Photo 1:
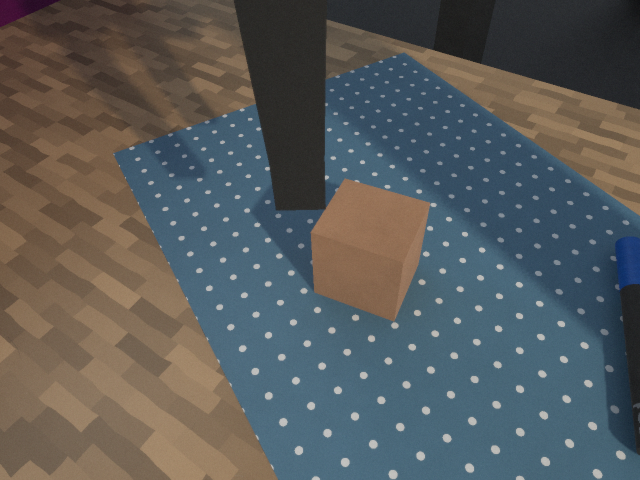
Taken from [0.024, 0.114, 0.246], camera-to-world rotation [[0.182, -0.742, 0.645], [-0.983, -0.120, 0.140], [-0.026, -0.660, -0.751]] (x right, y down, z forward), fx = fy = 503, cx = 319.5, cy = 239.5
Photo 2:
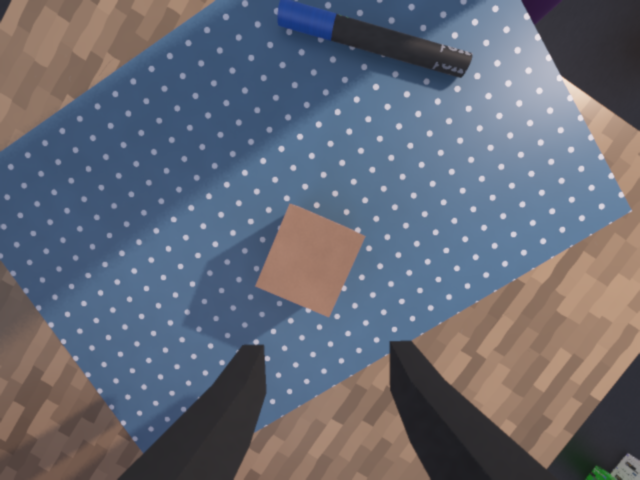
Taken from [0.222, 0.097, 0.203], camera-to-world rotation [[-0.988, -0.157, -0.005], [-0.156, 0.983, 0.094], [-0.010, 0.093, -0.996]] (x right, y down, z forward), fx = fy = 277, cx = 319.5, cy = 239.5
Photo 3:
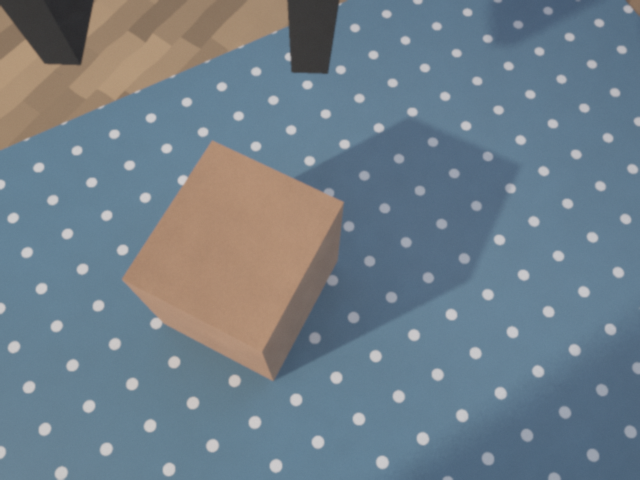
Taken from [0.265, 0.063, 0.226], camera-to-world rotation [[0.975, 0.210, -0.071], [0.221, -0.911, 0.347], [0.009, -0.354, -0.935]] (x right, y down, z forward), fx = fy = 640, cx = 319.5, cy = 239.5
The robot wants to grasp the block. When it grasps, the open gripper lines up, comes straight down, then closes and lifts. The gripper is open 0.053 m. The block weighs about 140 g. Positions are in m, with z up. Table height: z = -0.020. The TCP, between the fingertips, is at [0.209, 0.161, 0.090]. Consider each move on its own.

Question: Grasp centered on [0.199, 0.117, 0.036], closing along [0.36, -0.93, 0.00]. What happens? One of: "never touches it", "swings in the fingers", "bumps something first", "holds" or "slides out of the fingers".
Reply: slides out of the fingers

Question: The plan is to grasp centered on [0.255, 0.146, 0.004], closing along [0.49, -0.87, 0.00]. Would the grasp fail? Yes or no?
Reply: Yes

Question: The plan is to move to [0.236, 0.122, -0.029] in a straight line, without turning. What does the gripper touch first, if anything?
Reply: The block

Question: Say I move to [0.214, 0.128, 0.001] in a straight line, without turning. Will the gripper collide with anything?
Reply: Yes
